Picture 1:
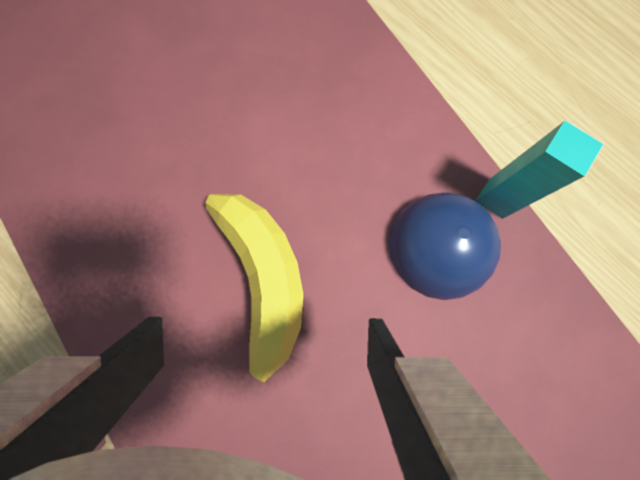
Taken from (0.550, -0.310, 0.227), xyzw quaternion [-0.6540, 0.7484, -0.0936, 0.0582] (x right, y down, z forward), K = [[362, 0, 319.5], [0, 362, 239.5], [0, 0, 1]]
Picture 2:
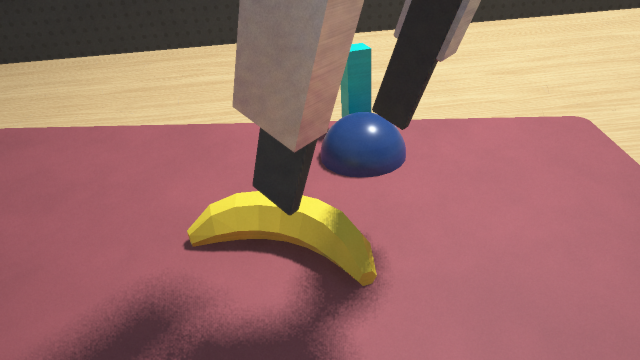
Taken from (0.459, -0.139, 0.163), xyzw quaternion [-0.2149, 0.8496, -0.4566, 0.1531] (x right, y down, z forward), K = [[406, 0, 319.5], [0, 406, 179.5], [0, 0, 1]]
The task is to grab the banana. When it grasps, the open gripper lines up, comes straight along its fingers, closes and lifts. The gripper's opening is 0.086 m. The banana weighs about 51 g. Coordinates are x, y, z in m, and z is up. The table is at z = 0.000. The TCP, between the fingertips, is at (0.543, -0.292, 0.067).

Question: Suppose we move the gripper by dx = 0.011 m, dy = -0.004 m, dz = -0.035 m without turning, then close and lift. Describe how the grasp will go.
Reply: The fingers miss it, and close on air.

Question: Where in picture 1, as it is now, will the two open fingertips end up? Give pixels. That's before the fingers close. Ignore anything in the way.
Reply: (196, 314) and (359, 315)

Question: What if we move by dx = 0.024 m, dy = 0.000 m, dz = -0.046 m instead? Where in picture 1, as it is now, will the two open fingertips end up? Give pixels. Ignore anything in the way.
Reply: (193, 292) and (347, 293)

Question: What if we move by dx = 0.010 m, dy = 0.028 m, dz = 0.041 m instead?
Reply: (20, 327) and (296, 328)

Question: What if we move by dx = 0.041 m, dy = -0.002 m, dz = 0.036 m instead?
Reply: (125, 225) and (369, 228)

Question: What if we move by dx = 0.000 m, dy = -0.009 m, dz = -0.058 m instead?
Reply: (219, 332) and (366, 333)

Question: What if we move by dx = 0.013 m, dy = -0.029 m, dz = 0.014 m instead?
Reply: (222, 299) and (436, 301)

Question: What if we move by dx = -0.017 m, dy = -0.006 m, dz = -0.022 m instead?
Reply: (196, 372) and (376, 372)

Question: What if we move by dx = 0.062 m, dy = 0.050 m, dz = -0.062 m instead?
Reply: (116, 244) and (256, 246)

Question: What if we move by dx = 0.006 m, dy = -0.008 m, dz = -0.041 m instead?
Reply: (208, 322) and (367, 323)
